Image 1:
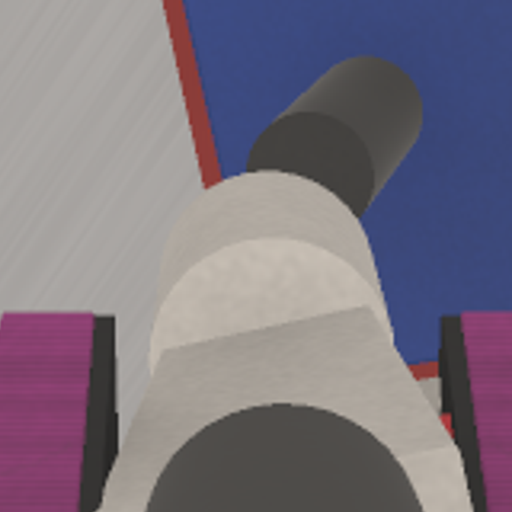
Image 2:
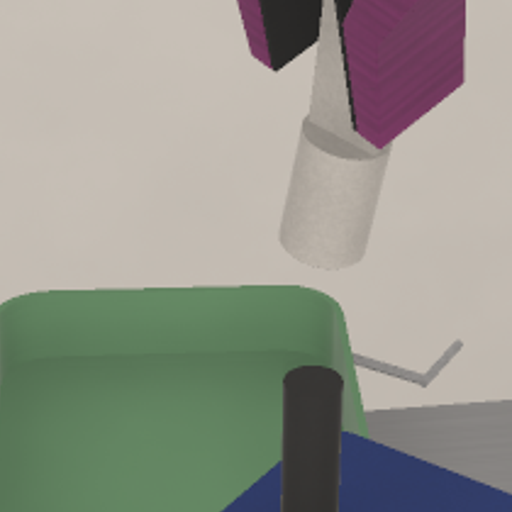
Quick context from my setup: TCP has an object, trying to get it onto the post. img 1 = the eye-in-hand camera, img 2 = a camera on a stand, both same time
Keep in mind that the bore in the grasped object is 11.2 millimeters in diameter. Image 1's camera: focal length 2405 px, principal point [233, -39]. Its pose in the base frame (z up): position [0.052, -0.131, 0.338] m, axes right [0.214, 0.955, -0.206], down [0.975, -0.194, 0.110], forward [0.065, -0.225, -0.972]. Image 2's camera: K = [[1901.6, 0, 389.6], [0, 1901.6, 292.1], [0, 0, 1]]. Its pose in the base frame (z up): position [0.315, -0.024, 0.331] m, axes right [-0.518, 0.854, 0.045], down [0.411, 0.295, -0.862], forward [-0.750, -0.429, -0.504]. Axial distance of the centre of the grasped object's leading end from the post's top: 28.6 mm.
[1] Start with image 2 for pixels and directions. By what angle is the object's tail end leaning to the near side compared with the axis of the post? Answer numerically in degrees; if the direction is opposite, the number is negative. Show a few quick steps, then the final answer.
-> If it were straight, the object would be seen about 61° from end-on
It's seen about 54° from end-on
Its tail end leans 61 - 54 = 7° to the near side, so its leading end points to the far side
=> +7

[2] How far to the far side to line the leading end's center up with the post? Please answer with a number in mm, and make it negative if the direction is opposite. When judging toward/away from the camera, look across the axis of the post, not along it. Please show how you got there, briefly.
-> Image 2: leading end at [322, 242], post at [313, 381]
Image 1: leading end at [267, 275], post at [309, 176]
Let g be the gap along the axis, d the offset away from image 2's camera, and s the offset to the right in image 2
s ≈ 0.8 mm
In image 2 it looks 22.8 mm out along the axis: 0.84 g + 0.55 d = 22.8
In image 1 it looks 2.3 mm across the axis (right is positive): -1.0 d + 0.08 s = 2.3
Solving: g = 28.6 mm, d = -2.2 mm
=> +2.2

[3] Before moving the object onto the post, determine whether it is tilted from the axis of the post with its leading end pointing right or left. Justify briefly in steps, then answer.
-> Leading end at [322, 242]
20 mm back along its center line: [345, 142]
If it were straight, that would be at [325, 132]
The difference has a component of 20.1 px right
At about 6.33 px/mm, that's 20.1 / 6.33 = 3.2 mm
Its tail end leans asin(3.2 / 20) = 9° that way, so its leading end points left
=> left

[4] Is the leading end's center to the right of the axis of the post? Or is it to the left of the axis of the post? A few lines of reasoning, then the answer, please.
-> Leading end at [322, 242], post at [313, 381]
Gap along the axis ≈ 28.6 mm
Pushed straight on, it lands at [317, 388]
Its miss has a component of 4.4 px right
Scale that way ≈ 5.82 px/mm
Offset = 4.4 / 5.82 = 0.8 mm
=> right

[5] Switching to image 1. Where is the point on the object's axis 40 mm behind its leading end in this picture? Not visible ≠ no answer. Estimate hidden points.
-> [277, 451]

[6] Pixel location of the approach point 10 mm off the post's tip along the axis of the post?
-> [286, 202]

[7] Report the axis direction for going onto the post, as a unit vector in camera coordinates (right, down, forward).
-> [0.21, -0.11, 0.97]

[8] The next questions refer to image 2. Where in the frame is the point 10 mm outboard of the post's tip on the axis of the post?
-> [314, 331]

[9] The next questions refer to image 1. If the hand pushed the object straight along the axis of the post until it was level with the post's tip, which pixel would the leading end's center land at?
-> [336, 190]

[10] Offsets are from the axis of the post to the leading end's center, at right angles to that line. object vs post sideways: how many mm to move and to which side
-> 2.1 mm, left

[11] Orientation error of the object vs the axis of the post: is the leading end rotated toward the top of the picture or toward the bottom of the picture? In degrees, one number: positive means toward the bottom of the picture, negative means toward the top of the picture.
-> +1

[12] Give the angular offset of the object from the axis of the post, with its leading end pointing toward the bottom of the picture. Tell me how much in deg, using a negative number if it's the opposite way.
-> +1
